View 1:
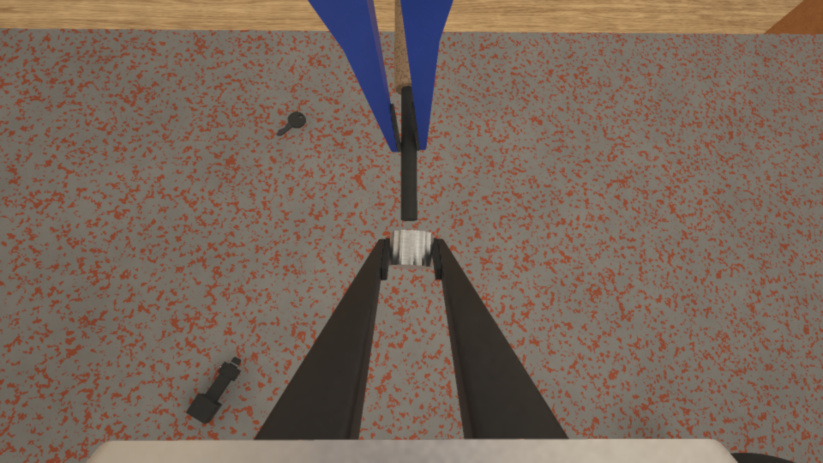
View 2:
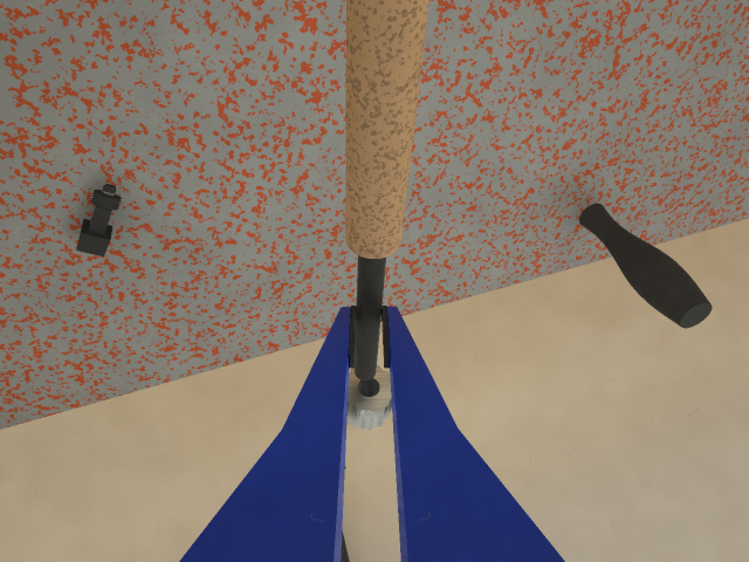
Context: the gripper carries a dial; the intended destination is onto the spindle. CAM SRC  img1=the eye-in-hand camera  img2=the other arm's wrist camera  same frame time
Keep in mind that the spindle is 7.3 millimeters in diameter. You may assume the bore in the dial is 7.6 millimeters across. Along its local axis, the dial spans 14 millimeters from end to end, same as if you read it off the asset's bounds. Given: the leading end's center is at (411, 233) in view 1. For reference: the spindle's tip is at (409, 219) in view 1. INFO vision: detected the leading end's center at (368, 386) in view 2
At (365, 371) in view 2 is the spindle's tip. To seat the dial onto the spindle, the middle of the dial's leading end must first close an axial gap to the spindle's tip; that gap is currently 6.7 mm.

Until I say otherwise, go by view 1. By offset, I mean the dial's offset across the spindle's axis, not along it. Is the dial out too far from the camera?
No

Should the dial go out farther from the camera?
Yes
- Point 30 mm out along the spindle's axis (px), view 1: (409, 288)
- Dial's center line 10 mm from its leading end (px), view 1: (410, 257)
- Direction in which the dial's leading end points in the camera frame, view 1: [0.05, -0.98, 0.19]
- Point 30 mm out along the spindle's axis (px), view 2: (362, 412)
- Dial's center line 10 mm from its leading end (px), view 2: (366, 400)
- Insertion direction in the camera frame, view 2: [0.04, -0.65, -0.76]
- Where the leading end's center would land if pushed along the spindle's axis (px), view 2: (369, 376)
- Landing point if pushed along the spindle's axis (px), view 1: (411, 218)
